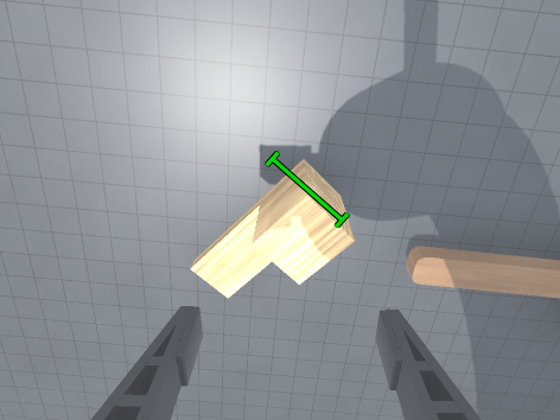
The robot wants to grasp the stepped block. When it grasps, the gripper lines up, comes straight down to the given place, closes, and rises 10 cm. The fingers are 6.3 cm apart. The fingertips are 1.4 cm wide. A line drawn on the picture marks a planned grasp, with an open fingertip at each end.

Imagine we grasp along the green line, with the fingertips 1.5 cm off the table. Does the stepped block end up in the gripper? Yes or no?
Yes
